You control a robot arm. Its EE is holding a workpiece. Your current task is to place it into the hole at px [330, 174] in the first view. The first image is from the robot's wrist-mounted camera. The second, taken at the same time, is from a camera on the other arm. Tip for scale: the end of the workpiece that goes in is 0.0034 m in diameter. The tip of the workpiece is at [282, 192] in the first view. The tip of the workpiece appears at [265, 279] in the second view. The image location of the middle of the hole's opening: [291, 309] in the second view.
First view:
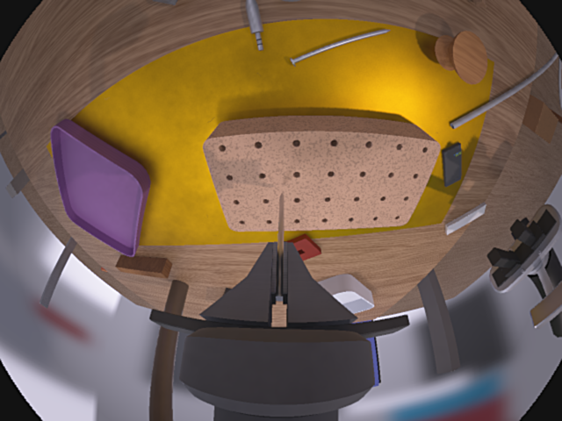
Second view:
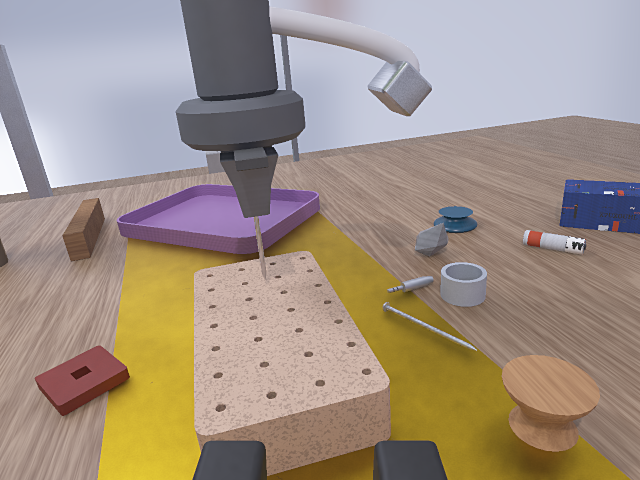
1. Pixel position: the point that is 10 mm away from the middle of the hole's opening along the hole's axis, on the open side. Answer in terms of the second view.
[289, 296]

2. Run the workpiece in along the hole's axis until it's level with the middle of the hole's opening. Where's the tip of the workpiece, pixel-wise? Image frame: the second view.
[266, 287]

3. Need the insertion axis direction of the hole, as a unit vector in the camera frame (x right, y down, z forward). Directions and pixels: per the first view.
[0.02, -0.70, 0.71]

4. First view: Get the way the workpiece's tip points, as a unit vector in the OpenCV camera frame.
[0.02, -0.70, 0.71]

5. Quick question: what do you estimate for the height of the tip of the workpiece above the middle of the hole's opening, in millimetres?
6.8 mm

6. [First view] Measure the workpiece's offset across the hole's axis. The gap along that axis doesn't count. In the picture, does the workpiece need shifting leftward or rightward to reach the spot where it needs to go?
It needs shifting rightward.

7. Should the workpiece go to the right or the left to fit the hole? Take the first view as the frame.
It should go to the right.

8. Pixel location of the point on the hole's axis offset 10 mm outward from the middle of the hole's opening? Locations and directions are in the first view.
[333, 182]

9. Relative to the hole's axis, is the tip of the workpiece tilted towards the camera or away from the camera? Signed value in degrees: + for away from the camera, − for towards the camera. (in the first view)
0

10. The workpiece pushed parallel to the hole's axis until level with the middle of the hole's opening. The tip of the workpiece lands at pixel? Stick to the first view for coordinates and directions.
[282, 187]

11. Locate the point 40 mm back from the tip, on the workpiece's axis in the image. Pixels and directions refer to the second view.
[257, 227]

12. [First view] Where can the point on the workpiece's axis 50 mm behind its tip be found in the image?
[280, 251]

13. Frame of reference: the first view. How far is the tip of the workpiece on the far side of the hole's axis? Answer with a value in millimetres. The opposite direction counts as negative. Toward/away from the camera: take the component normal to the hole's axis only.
6.0

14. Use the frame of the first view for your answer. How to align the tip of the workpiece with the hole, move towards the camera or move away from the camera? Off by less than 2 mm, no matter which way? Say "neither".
towards
